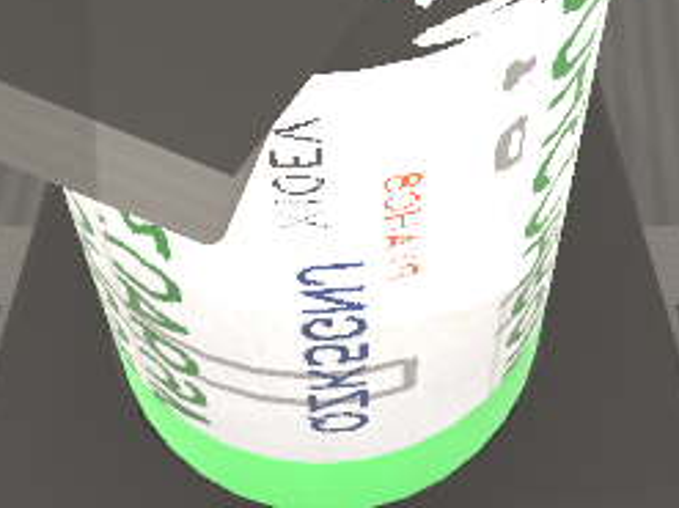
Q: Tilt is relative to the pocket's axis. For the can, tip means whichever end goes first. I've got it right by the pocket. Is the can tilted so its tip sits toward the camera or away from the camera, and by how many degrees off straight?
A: Tip away from the camera, 7°

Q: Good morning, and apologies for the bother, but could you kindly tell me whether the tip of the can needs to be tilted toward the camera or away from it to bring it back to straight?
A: Toward

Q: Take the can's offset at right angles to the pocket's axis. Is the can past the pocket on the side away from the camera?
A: No

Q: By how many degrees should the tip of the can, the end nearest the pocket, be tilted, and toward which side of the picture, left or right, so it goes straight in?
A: 2° to the left

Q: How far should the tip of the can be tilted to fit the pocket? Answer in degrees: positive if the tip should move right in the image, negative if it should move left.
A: -2°

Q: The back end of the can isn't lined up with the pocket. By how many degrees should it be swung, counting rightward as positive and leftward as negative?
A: +2°
